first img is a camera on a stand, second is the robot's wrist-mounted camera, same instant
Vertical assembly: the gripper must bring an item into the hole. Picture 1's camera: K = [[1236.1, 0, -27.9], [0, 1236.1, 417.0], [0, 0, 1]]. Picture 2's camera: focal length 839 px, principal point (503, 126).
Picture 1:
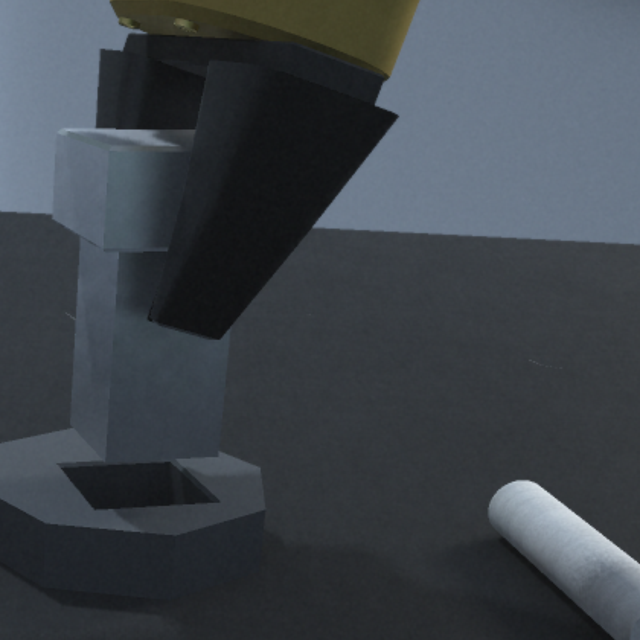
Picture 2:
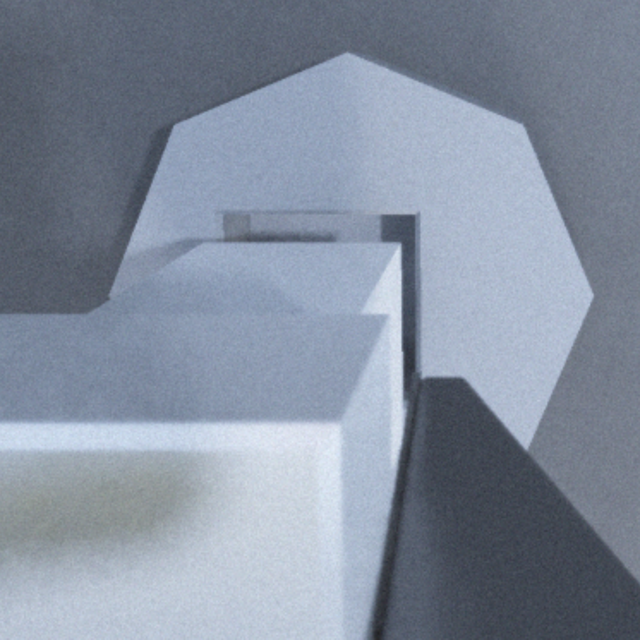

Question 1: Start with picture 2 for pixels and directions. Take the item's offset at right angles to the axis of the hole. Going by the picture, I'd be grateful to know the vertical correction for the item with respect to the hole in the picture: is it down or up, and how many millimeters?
Up, 0.8 mm
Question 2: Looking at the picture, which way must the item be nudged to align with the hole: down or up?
Up
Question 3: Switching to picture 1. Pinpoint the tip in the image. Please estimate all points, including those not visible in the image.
(141, 440)
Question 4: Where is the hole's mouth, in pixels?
(135, 482)
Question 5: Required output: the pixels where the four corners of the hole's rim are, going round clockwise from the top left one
(60, 464), (170, 458), (216, 501), (96, 508)
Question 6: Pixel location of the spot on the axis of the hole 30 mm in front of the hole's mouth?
(144, 360)
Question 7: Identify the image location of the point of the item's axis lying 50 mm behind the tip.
(157, 228)
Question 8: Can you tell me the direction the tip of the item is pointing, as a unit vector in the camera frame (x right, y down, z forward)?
[-0.03, 0.95, 0.31]
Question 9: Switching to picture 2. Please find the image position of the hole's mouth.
(319, 310)
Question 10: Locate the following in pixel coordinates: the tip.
(304, 339)
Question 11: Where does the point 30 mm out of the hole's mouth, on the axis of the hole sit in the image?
(262, 389)
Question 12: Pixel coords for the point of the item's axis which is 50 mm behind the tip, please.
(151, 551)
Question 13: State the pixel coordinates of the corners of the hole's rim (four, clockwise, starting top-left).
(221, 215), (414, 215), (416, 403), (226, 403)
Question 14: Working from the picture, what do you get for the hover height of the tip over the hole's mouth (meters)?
0.0105 m
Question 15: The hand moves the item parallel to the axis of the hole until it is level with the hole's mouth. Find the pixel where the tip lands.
(320, 315)
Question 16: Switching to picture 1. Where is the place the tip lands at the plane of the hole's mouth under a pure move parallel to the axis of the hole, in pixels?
(138, 481)
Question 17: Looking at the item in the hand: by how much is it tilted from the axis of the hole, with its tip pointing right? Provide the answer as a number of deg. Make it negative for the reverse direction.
0
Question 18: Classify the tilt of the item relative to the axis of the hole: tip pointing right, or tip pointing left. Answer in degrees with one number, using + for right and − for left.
0
